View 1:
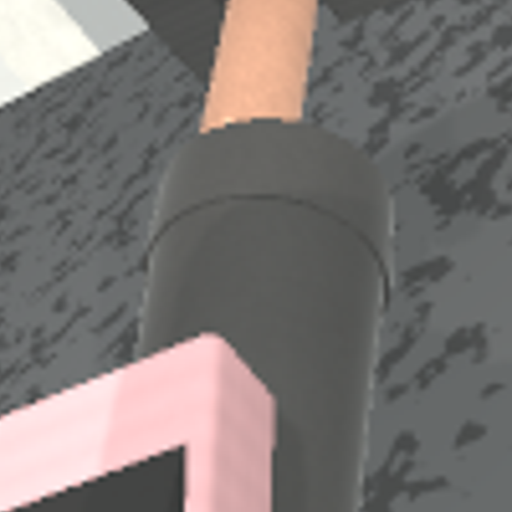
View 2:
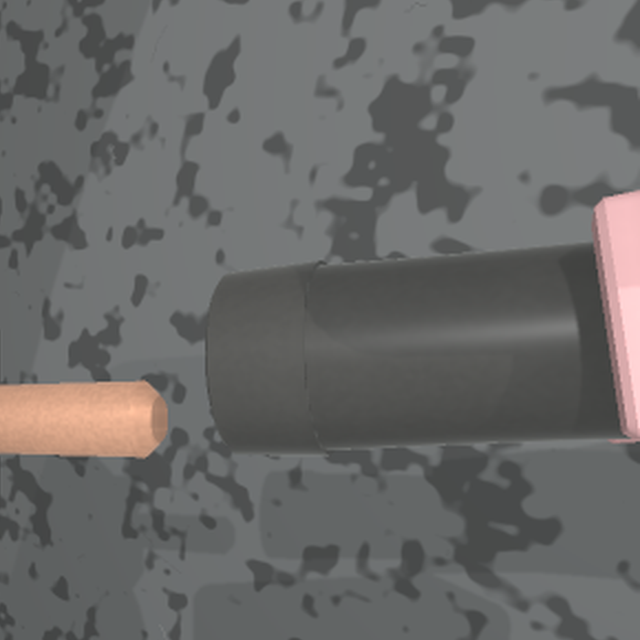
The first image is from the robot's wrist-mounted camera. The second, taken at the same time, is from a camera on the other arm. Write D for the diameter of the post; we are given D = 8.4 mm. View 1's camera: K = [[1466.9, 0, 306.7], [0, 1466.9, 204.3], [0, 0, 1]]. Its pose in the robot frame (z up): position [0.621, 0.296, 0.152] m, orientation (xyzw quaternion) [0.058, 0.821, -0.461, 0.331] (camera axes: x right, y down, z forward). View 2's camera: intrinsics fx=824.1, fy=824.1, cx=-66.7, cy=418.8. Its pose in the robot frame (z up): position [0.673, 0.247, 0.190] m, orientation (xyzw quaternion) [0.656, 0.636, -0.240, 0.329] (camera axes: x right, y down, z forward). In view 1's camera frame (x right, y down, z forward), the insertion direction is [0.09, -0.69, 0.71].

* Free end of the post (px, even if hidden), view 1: [242, 170]
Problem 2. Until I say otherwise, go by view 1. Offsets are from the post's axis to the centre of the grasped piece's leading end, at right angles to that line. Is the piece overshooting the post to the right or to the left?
right
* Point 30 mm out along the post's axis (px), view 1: [188, 464]
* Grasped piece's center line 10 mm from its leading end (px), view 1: [263, 300]
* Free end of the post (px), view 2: [159, 419]
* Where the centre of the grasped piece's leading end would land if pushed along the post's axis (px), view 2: [153, 367]
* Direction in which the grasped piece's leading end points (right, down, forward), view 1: [0.08, -0.68, 0.73]
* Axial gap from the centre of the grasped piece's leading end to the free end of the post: 8.4 mm
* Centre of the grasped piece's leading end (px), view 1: [276, 206]
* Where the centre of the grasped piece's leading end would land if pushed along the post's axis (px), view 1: [287, 134]
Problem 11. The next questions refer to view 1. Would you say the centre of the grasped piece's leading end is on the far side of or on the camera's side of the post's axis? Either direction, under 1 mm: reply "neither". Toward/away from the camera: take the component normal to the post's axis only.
Camera's side
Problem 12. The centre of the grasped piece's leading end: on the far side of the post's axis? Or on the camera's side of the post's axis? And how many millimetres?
4.8 mm to the camera's side
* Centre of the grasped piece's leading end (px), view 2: [234, 364]
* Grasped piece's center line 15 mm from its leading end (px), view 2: [405, 353]
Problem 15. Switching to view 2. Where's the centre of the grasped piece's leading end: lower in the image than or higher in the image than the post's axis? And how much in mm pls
5.6 mm higher
